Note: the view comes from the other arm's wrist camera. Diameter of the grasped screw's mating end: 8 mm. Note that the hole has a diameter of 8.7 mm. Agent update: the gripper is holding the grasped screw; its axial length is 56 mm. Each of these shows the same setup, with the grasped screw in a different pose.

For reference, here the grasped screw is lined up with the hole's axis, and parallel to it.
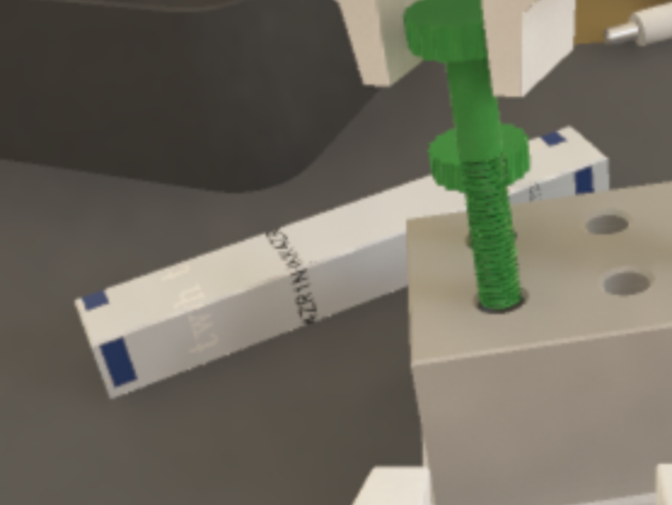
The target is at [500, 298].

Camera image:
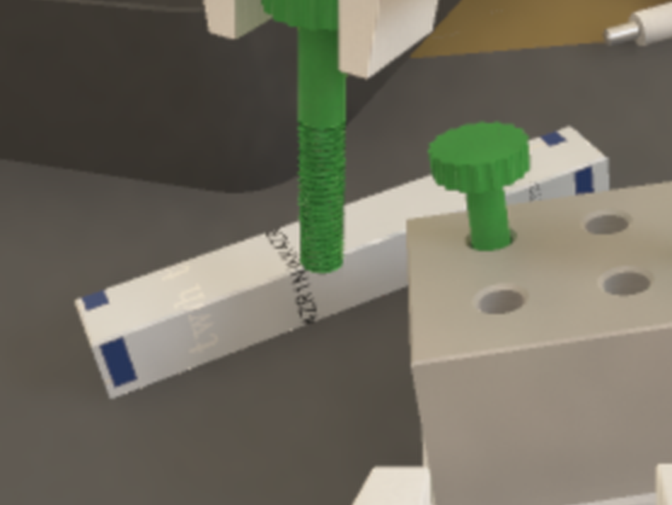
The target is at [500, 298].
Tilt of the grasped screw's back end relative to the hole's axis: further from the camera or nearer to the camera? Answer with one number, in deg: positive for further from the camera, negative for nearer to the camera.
-6

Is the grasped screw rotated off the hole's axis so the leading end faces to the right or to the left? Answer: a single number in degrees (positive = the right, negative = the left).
-10
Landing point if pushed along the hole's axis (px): [332, 312]

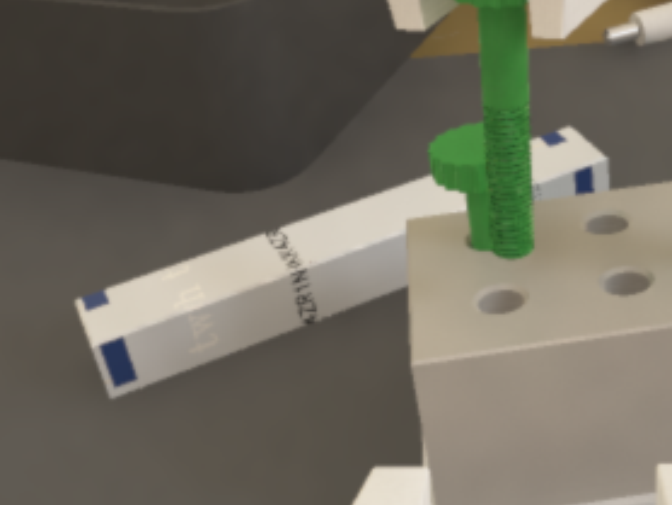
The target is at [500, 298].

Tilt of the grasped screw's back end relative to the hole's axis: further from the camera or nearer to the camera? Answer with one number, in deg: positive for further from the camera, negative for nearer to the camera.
-5

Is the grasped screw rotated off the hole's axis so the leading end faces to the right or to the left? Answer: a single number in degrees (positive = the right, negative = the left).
-4

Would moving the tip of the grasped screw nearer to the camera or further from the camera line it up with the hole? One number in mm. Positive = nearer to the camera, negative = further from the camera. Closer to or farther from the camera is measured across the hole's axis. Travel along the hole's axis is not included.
-1.9
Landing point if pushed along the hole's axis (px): [519, 301]

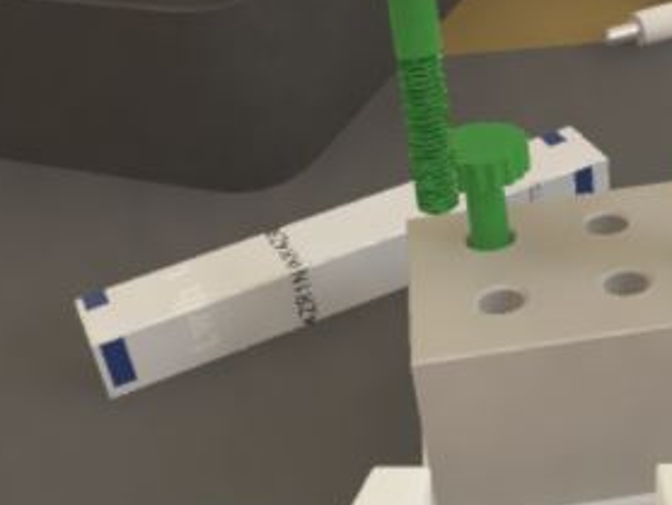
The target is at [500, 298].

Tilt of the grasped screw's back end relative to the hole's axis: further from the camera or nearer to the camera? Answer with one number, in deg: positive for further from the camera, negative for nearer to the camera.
-1

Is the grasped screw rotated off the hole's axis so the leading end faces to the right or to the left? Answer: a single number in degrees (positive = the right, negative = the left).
-1

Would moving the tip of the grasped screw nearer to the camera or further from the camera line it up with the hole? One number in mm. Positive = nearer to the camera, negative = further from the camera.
5.2
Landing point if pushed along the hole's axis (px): [452, 291]

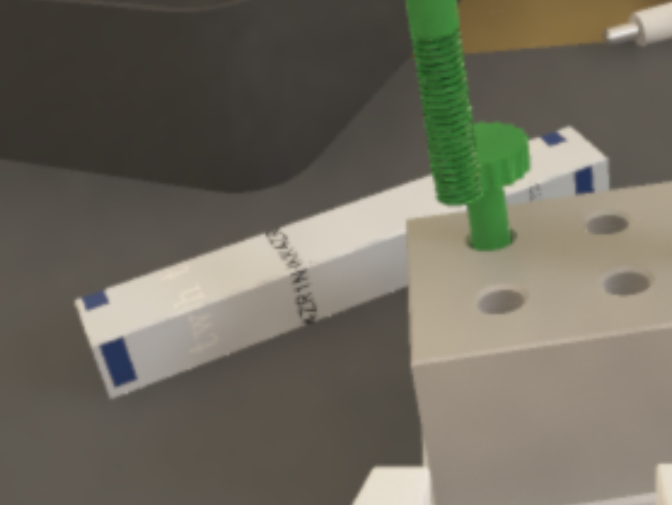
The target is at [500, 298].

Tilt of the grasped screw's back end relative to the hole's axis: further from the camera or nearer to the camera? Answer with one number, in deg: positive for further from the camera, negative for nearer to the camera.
0

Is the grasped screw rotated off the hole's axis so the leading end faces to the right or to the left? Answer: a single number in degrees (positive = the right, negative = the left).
0

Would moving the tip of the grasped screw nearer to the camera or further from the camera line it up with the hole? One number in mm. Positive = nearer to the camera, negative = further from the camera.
-8.1
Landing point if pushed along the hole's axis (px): [478, 326]

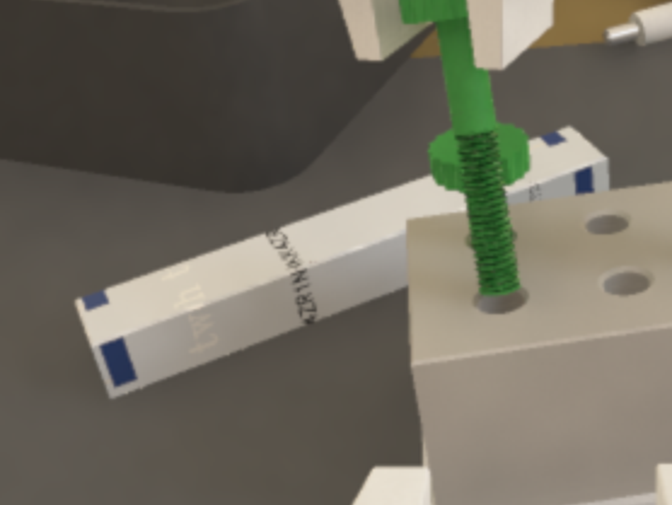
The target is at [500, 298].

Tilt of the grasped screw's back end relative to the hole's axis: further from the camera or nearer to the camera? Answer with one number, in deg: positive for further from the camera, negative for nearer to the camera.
16

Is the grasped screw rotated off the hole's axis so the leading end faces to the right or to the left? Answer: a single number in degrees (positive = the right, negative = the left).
1

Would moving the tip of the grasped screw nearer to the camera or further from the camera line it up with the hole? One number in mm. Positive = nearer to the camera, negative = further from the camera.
0.3
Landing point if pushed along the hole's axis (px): [501, 297]

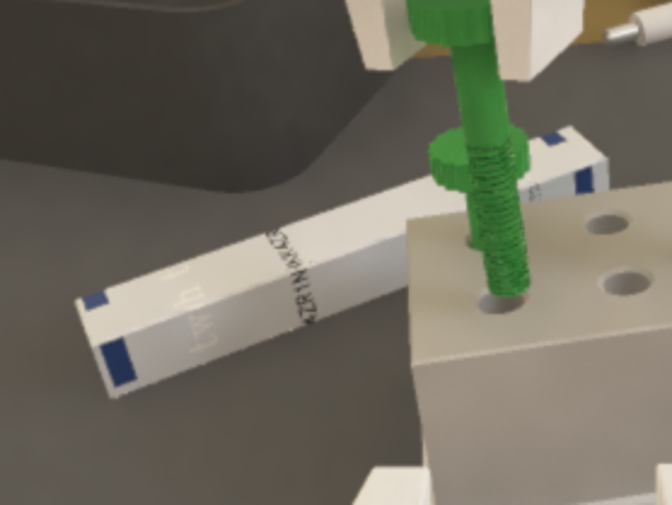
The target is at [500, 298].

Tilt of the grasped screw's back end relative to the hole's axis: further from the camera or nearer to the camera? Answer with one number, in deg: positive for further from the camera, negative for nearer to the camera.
-2

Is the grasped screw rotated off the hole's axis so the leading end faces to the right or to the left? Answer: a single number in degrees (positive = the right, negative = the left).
1

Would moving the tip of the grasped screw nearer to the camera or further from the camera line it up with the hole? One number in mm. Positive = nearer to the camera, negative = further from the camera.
-4.3
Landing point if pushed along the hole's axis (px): [512, 309]

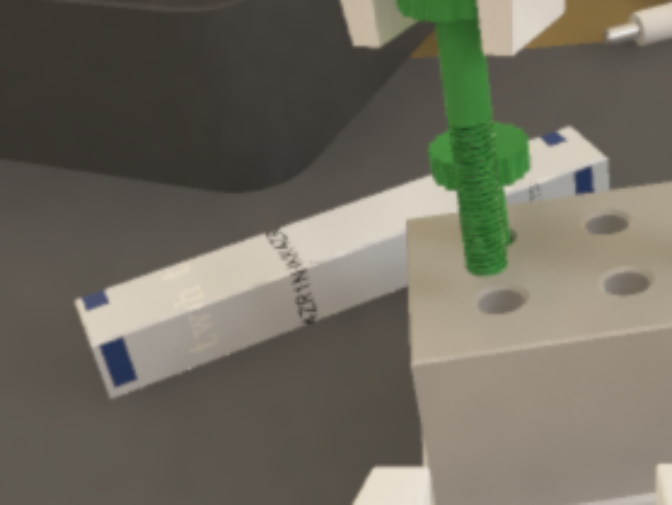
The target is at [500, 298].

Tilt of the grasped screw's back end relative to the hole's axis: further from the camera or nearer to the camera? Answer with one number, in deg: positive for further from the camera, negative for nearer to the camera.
1

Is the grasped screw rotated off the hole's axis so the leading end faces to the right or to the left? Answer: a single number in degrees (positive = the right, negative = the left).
-1

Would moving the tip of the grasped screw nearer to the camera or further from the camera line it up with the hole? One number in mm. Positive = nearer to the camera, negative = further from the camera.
1.9
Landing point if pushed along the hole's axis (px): [491, 294]
